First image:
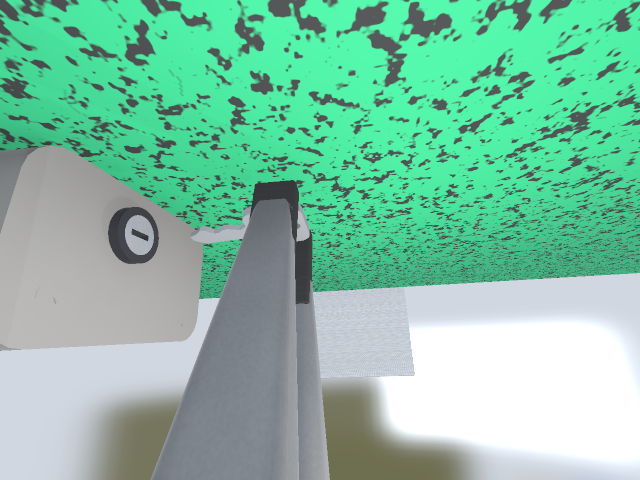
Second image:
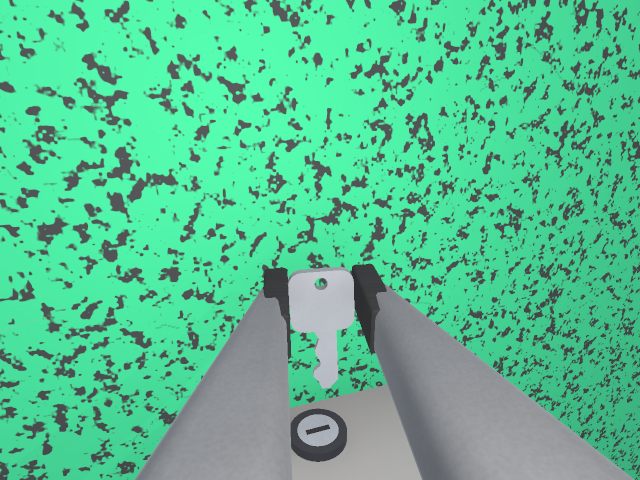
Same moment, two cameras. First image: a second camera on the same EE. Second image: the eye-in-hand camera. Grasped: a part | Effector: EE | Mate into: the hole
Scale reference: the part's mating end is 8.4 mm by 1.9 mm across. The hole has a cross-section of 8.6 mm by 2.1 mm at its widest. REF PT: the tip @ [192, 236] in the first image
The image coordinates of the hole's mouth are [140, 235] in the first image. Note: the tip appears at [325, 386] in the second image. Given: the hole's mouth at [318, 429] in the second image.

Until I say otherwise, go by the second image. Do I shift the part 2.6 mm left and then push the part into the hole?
No. Tilt the part's back end 3 degrees right, pivoting on its tip. Turn it 13 degrees counterclockwise, as seen from its back end. Then make that move, and slide it straight in.
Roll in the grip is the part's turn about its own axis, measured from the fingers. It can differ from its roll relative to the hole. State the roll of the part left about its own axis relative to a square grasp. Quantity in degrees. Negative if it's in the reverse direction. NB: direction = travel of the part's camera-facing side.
0
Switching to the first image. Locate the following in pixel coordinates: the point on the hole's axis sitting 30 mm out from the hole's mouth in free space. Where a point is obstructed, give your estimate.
[220, 228]
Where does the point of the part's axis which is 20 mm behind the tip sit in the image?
[246, 229]
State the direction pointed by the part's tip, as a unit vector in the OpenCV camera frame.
[-0.99, 0.13, 0.11]
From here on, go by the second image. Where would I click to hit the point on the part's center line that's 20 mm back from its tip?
[323, 332]
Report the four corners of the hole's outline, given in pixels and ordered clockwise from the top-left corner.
[305, 430], [328, 424], [330, 428], [307, 435]
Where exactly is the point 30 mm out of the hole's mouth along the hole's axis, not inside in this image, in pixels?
[318, 356]
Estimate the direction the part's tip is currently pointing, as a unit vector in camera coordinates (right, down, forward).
[0.05, 0.96, 0.29]
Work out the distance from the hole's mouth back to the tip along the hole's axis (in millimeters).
18.7
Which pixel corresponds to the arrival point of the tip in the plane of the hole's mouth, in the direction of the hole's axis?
[325, 430]
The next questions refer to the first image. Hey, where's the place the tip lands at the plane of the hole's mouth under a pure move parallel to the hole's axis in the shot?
[144, 240]
